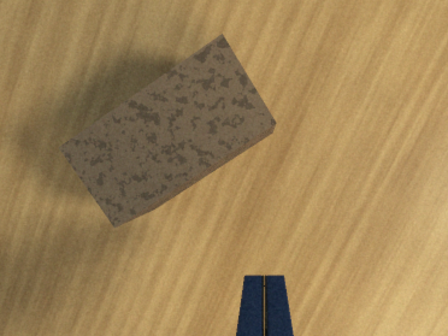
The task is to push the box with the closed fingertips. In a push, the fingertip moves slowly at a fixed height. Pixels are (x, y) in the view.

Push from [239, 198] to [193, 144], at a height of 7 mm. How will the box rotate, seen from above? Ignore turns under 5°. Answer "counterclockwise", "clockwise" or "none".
none
